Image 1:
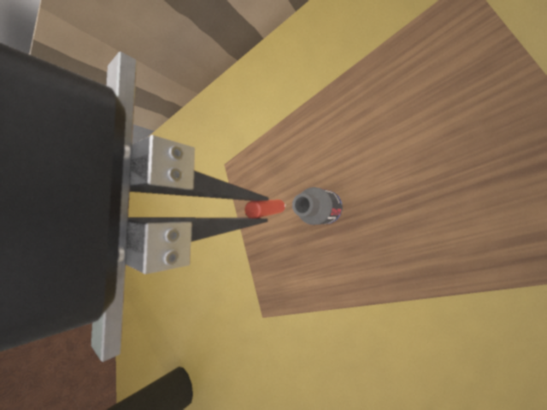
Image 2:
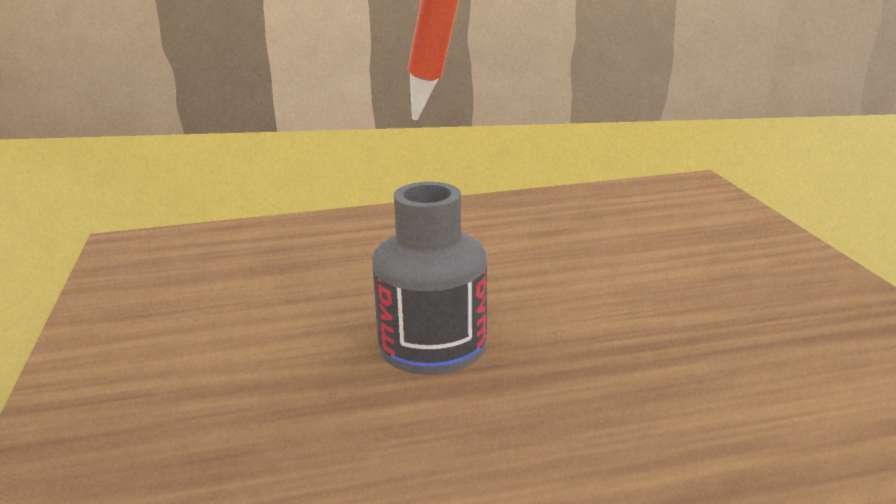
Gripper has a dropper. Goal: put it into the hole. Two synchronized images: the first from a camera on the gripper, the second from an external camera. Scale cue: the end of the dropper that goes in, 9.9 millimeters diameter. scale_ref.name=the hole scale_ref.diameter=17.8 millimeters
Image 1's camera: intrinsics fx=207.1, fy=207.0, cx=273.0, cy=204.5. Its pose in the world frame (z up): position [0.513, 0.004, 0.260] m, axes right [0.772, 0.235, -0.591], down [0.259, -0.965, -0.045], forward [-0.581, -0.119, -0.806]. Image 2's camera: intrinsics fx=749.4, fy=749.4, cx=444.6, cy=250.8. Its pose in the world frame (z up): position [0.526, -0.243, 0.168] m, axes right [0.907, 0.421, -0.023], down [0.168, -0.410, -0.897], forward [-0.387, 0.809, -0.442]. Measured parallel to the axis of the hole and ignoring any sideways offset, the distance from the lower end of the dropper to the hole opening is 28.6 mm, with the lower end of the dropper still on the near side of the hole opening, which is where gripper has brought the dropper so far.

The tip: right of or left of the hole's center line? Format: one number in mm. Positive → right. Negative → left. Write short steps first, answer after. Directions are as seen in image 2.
Tip at (414, 118), hole at (427, 193)
Gap along the axis ≈ 28.6 mm
Pushed straight in, it lands at (418, 194)
Its miss has a component of 9.2 px left
Scale that way ≈ 2.73 px/mm
Offset = 9.2 / 2.73 = 3.4 mm
=> -3.4

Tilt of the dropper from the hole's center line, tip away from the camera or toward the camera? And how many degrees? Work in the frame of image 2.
away, 8°
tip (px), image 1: (284, 205)
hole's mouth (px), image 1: (302, 204)
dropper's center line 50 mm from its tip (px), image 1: (263, 208)
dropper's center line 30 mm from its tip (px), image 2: (432, 35)
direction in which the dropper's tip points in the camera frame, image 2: [-0.21, 0.81, 0.54]
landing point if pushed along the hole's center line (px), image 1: (299, 206)
